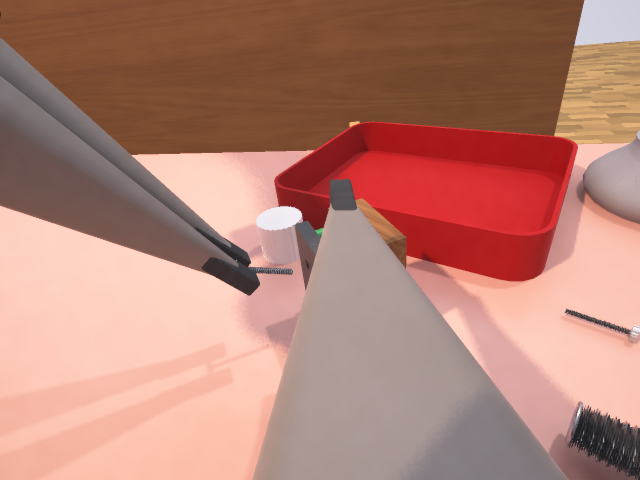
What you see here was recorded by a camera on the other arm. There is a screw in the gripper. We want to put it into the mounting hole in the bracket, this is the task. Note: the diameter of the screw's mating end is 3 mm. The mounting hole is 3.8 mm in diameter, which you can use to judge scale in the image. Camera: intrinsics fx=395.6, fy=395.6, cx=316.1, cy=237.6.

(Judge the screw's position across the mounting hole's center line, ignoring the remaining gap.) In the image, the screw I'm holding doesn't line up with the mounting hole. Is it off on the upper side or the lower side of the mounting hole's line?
lower
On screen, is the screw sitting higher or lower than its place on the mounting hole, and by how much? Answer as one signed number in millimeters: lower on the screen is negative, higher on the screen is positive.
-1 mm
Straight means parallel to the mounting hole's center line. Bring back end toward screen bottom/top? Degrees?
Toward screen bottom, 19°
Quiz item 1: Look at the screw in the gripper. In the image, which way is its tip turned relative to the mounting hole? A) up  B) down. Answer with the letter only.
B
